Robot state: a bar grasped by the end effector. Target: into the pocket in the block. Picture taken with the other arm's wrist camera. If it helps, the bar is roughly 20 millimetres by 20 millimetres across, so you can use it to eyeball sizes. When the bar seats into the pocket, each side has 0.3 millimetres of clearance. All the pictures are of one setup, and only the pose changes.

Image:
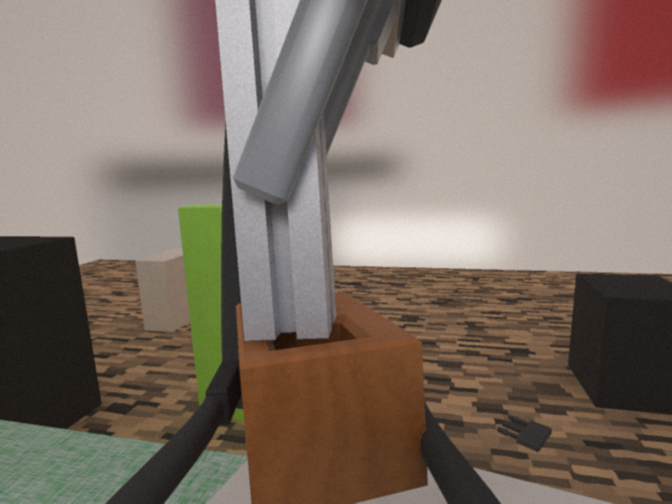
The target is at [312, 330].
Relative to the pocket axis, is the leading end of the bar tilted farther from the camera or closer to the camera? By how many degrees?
1° farther
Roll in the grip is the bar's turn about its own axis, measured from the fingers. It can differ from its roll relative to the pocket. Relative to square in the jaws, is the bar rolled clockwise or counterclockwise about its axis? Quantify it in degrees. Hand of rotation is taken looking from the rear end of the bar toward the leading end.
0°
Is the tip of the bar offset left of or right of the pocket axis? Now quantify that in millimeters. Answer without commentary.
5 mm left
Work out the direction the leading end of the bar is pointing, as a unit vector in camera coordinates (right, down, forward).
[0.06, 0.99, 0.10]

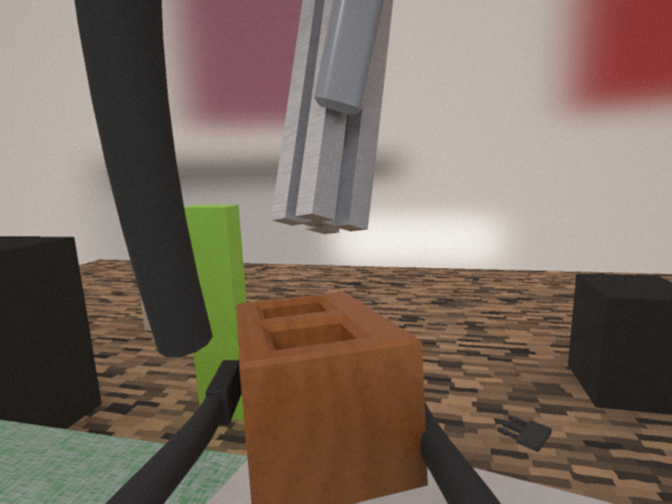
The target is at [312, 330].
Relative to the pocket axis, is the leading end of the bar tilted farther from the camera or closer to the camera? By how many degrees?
13° closer
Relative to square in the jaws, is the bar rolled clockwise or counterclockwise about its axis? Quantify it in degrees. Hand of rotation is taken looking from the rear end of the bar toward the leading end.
21° counterclockwise
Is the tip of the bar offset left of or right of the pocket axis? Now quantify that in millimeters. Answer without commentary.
4 mm right
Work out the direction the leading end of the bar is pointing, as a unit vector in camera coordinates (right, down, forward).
[-0.12, 0.98, -0.14]

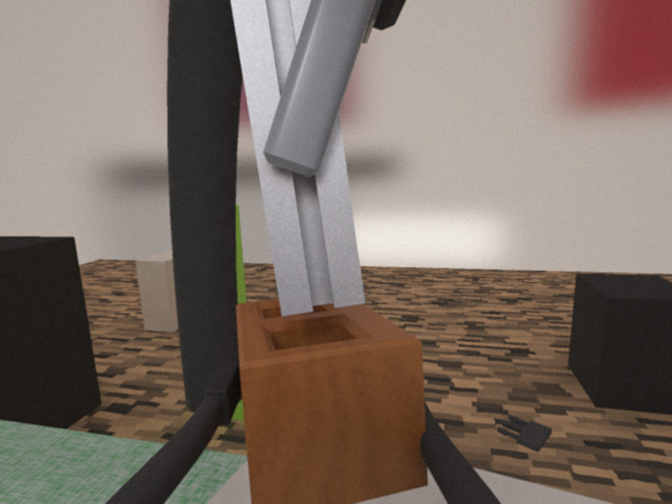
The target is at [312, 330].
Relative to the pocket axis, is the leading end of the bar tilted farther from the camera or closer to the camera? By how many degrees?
1° farther
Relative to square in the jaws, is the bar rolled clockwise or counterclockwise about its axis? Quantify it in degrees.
0°
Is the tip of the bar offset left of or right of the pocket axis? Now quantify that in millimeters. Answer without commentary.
3 mm right
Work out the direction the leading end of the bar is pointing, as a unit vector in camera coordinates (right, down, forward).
[0.14, 0.98, 0.11]

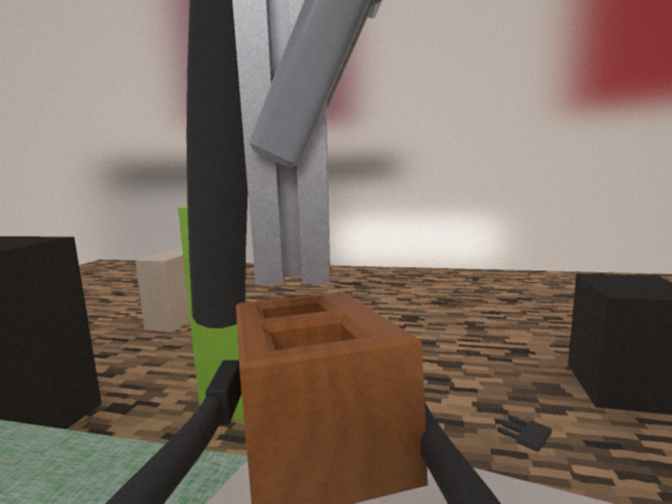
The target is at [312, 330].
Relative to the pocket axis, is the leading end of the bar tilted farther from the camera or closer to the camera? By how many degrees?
11° farther
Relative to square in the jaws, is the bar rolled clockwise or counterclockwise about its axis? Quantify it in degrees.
0°
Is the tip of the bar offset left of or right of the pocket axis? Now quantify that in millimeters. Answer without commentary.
3 mm left
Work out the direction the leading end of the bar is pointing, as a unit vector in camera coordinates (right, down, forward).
[0.02, 0.96, 0.28]

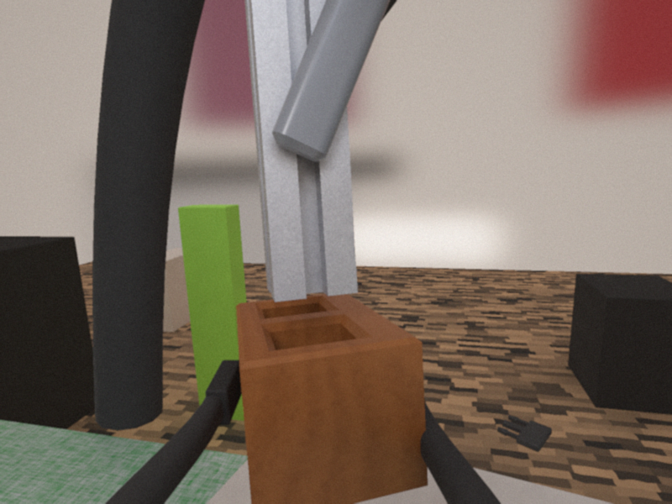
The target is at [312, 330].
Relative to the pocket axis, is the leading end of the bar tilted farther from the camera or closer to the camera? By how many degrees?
0°
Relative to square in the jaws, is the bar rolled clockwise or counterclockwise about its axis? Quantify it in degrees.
0°
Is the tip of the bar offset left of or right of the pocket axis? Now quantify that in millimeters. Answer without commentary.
0 mm
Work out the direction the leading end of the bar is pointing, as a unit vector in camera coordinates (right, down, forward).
[0.06, 0.99, 0.09]

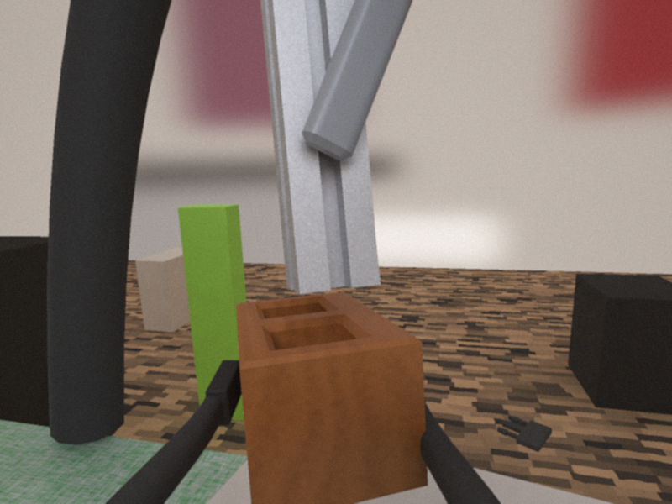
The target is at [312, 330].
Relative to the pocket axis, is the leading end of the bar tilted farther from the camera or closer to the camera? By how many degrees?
5° closer
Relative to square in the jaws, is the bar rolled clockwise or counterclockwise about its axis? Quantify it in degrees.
5° clockwise
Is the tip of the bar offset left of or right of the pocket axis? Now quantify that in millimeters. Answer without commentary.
6 mm right
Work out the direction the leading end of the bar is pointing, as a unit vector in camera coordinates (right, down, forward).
[0.09, 1.00, 0.00]

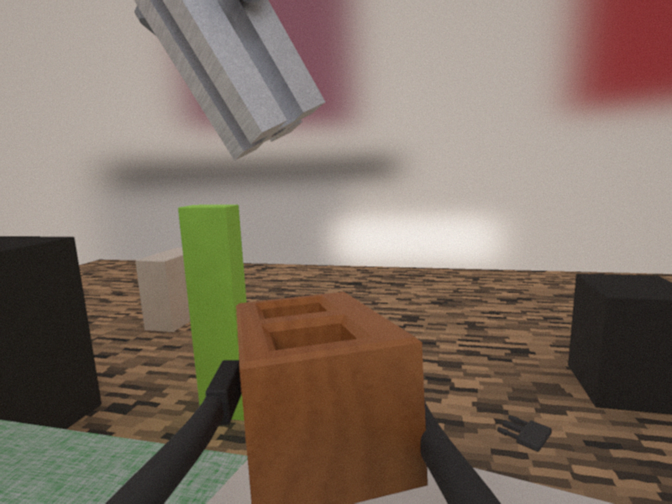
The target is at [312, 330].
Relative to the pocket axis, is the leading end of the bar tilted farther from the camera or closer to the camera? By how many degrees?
4° farther
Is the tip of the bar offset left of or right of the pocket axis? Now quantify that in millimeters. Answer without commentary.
5 mm left
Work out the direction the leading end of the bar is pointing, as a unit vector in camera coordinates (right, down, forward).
[0.51, 0.84, 0.19]
